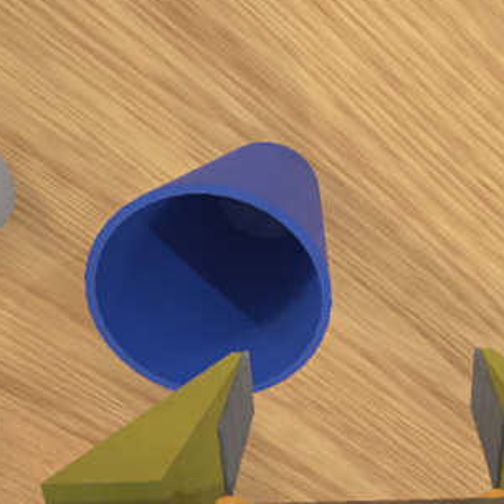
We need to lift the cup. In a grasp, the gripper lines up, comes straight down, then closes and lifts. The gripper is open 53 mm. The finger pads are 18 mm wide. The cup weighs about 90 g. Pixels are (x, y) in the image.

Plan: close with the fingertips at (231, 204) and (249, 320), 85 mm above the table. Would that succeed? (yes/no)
no
